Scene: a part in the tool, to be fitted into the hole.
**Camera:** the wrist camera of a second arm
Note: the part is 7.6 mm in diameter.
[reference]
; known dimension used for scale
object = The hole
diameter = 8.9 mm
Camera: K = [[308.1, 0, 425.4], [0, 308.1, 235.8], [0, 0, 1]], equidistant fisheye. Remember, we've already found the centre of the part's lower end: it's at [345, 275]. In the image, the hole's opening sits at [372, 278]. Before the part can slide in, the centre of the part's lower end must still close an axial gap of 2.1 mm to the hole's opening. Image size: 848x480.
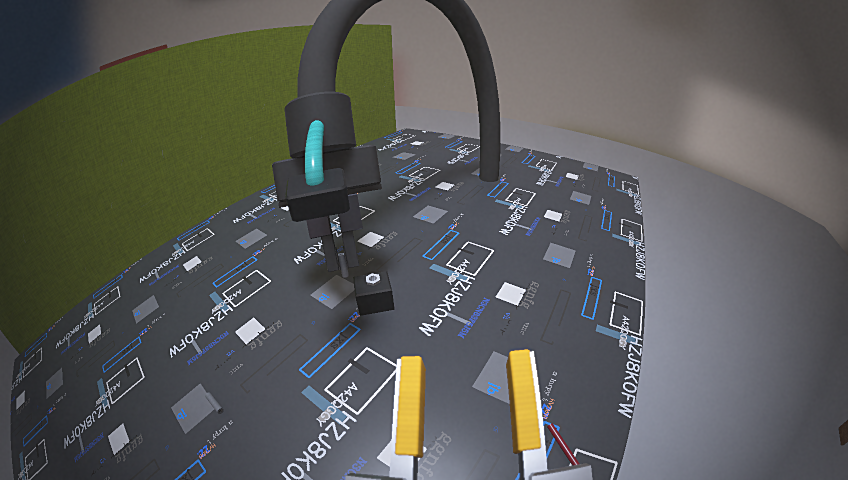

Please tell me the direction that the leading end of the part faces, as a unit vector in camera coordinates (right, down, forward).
[0.09, 0.93, 0.35]
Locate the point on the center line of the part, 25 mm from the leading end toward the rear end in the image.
[341, 255]
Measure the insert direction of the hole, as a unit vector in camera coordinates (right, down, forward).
[0.02, 0.83, 0.56]
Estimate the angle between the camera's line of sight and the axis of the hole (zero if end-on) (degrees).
49°
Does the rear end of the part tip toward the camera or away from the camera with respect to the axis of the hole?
Away
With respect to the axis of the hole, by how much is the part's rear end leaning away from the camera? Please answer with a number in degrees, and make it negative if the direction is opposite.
+14
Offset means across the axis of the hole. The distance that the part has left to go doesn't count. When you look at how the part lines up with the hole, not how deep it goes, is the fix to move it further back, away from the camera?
No
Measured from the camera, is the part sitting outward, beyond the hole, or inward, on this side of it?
Outward
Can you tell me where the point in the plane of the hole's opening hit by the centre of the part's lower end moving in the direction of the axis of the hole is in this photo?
[345, 277]
